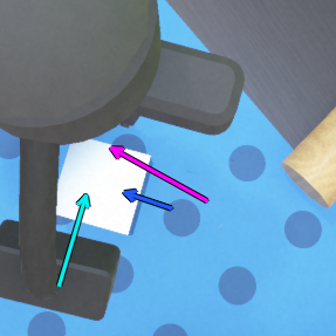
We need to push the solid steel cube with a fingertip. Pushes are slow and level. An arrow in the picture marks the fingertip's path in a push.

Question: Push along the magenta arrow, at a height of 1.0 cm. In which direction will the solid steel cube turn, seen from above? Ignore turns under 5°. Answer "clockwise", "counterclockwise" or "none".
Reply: counterclockwise

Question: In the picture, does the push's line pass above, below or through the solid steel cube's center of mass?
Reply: Above it

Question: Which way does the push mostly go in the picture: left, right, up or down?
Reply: left

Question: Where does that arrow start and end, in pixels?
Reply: From (206, 200) to (112, 148)
